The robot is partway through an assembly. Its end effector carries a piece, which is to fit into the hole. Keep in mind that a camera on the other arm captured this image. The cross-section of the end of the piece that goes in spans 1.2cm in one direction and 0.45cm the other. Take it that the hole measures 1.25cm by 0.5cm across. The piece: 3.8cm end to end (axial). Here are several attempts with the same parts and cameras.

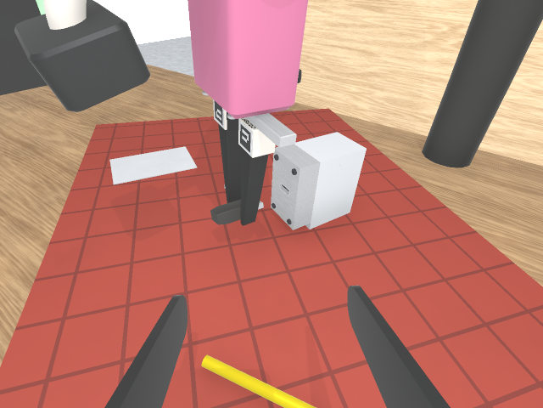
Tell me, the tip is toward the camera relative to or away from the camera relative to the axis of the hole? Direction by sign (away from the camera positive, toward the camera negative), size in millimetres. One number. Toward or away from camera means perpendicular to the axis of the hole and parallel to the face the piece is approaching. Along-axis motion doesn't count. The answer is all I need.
+4.0

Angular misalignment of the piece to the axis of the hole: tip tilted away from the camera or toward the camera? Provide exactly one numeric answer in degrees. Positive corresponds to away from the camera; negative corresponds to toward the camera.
+1

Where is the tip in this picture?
(259, 203)

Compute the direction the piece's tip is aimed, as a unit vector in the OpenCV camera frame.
[0.85, -0.27, 0.46]

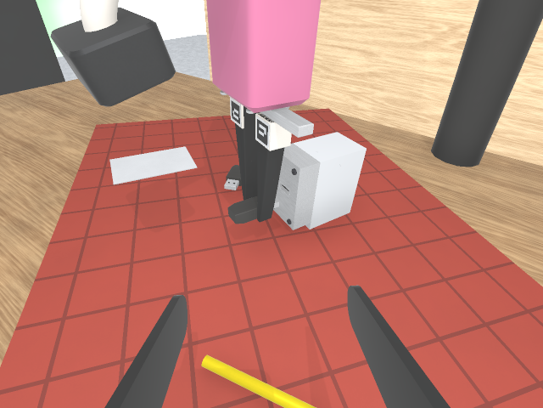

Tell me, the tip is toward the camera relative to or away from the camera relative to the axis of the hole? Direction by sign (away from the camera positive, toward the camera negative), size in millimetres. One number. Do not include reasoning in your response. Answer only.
+2.5

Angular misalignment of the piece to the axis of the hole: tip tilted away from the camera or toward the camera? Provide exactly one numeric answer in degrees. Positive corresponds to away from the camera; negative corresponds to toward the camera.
0

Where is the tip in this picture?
(275, 200)

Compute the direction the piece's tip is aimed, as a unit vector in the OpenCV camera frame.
[0.85, -0.29, 0.43]

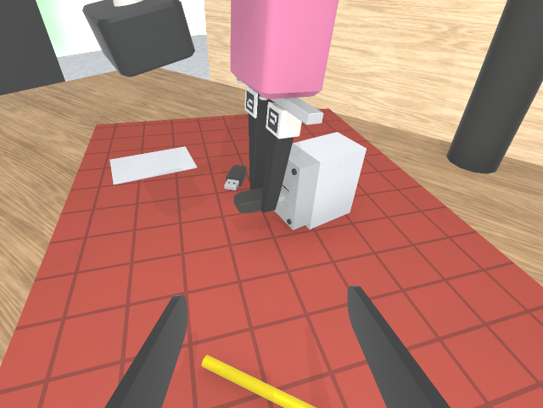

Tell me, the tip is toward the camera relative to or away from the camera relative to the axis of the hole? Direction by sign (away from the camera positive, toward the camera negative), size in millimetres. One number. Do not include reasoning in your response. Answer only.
+2.6

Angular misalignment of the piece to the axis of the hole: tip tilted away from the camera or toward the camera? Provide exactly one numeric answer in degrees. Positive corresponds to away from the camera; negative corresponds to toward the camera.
-1

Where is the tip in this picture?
(281, 194)

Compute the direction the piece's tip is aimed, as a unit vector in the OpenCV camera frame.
[0.88, -0.20, 0.42]

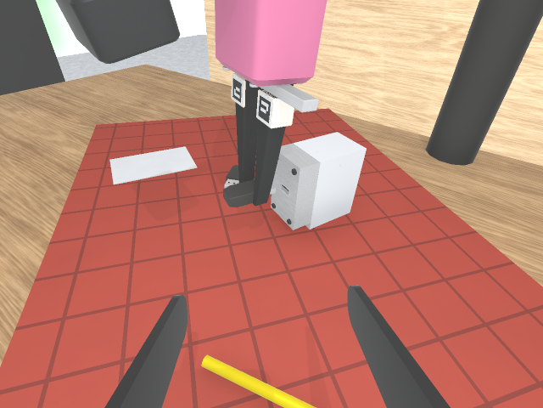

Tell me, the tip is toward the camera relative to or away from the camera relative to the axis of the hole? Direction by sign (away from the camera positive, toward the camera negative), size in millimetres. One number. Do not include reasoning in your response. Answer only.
-1.9

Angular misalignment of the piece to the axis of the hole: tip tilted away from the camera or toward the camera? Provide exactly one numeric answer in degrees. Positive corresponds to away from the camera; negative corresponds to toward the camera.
-3

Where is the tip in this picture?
(272, 186)

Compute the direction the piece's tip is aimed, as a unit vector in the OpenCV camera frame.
[0.88, -0.25, 0.40]
